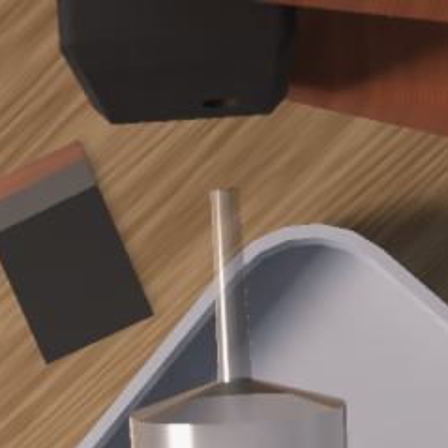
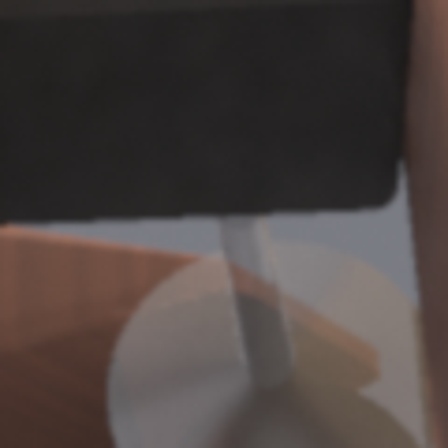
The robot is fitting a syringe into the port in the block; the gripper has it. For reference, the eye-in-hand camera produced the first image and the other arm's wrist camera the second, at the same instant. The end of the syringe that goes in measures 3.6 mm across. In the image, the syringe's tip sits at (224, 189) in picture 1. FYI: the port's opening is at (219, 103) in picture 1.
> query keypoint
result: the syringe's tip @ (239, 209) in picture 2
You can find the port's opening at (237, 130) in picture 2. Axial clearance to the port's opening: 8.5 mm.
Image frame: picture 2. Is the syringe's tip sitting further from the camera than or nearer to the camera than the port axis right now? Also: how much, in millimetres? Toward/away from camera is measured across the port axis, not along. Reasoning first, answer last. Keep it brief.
Picture 2: leading end at (239, 209), port at (237, 130)
Picture 1: leading end at (224, 189), port at (219, 103)
Let g be the gap along the axis, d the offset away from picture 2's camera, and s the offset to the right in picture 2
s ≈ 0.0 mm
In picture 2 it looks 4.9 mm out along the axis: 0.56 g - 0.83 d = 4.9
In picture 1 it looks 8.3 mm out along the axis: 0.98 g + 0.01 d + 0.21 s = 8.3
Solving: g = 8.5 mm, d = -0.2 mm
Answer: 0.2 mm nearer

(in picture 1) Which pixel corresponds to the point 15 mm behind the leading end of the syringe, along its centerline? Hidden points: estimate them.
(233, 337)

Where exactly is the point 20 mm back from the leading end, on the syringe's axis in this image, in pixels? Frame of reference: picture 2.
(270, 367)

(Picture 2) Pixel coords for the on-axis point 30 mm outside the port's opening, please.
(241, 375)

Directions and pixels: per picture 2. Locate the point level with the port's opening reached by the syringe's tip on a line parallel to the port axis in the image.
(238, 132)

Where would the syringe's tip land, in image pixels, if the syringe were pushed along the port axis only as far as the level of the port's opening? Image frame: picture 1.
(221, 103)
